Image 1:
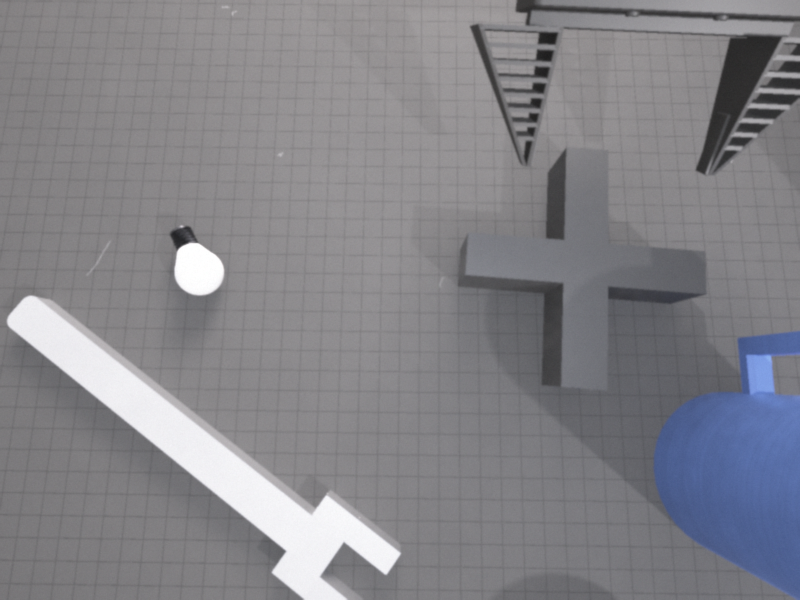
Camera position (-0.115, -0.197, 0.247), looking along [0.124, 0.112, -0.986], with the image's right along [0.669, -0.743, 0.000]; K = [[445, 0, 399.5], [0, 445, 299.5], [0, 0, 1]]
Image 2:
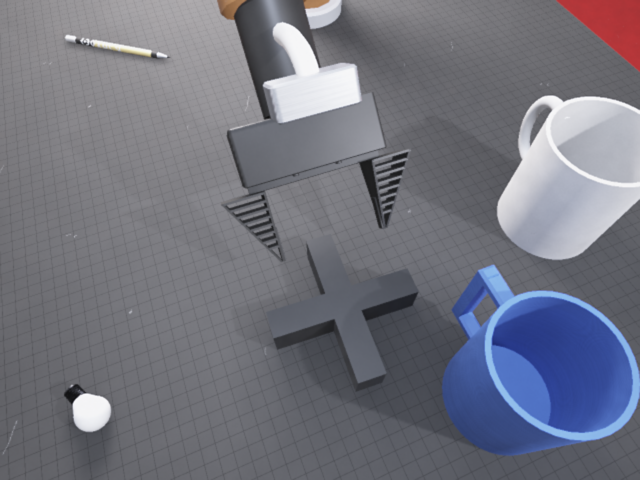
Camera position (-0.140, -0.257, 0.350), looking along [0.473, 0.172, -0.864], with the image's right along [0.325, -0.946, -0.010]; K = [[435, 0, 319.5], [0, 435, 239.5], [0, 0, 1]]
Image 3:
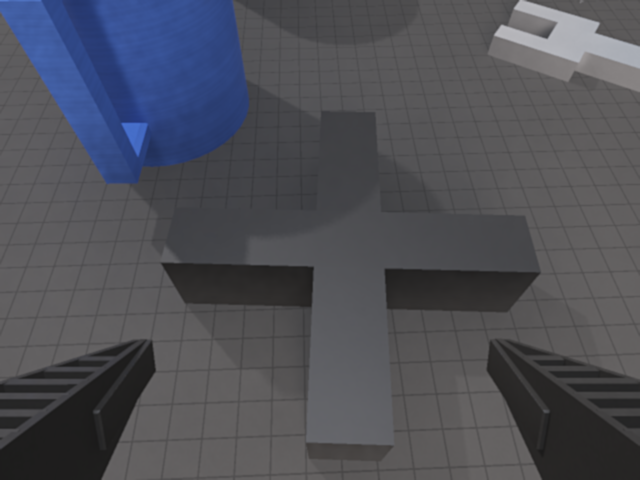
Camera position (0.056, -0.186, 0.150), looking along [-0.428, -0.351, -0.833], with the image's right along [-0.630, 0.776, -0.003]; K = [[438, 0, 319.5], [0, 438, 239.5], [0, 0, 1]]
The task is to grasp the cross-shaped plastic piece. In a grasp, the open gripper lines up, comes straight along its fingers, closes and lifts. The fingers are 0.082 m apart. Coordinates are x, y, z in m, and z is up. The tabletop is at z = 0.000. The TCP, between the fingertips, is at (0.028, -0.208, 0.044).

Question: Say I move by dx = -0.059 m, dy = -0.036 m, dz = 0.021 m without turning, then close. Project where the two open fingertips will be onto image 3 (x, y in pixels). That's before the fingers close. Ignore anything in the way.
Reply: (211, 102) and (490, 101)

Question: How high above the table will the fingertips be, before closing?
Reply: 0.065 m

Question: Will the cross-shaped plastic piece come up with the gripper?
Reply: No.

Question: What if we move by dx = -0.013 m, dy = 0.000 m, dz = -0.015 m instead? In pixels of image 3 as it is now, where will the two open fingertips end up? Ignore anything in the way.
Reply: (207, 339) and (492, 339)

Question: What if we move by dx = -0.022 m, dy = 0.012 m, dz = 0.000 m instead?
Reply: (251, 318) and (569, 317)

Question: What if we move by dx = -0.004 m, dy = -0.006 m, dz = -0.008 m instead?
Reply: (162, 340) and (466, 339)
